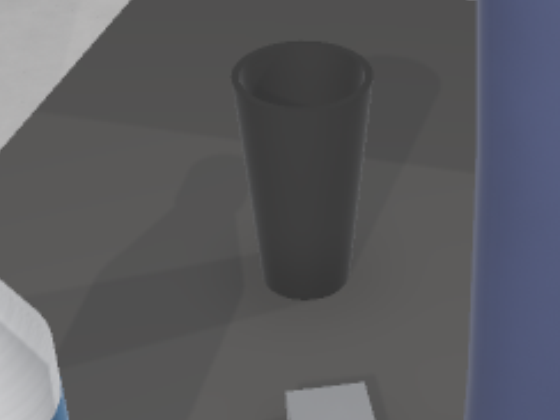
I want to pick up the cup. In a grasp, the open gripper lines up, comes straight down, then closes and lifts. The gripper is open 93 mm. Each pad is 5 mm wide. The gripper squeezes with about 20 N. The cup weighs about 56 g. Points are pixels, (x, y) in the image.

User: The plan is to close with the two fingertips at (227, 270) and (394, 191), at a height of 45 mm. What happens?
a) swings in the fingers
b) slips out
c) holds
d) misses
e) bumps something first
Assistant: b
